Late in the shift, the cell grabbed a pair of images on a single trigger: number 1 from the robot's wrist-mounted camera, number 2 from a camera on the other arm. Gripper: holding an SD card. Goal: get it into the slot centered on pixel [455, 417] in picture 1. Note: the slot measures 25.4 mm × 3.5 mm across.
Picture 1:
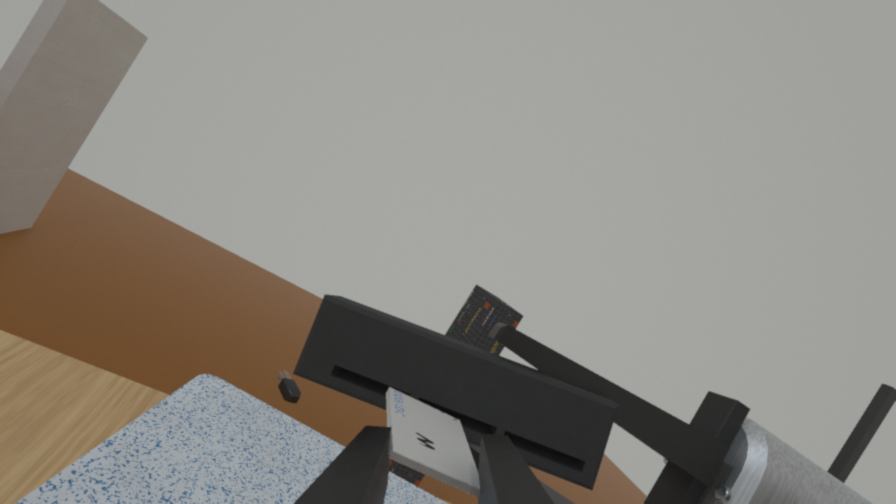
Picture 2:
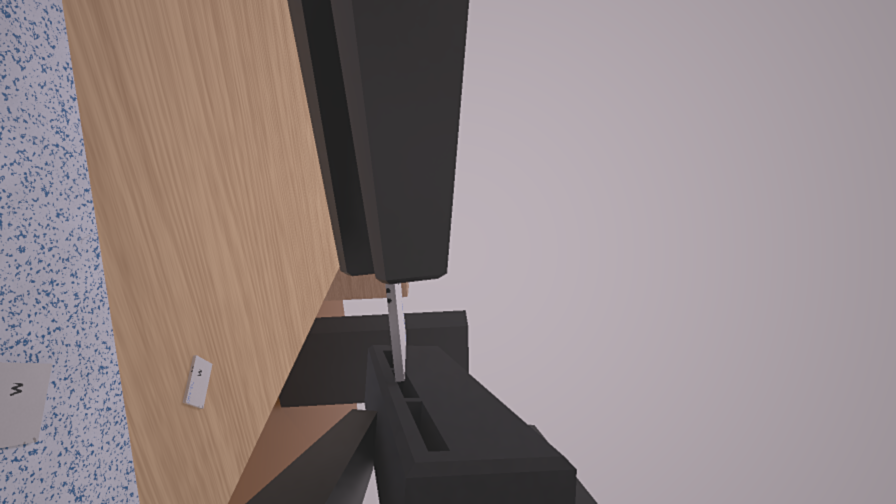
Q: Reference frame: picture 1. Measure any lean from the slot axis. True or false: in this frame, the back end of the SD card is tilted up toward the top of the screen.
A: False
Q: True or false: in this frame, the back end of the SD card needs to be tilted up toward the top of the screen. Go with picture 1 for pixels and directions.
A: True
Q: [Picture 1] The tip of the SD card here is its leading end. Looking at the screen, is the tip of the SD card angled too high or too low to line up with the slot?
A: Too high
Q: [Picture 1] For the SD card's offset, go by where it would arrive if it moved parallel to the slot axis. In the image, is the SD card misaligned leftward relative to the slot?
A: Yes
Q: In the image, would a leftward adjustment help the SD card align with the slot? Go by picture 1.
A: No
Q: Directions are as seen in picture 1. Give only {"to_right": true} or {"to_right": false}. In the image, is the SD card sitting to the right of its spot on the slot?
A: {"to_right": false}
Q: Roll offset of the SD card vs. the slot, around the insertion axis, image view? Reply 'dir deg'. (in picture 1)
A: cw 9
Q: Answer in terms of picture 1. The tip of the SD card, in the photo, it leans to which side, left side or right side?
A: left
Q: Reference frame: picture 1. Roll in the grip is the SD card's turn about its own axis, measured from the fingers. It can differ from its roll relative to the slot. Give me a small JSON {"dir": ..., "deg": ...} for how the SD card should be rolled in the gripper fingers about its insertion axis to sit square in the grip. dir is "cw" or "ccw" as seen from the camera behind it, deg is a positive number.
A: {"dir": "ccw", "deg": 26}
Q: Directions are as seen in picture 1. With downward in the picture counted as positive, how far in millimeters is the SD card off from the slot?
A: -4.0 mm
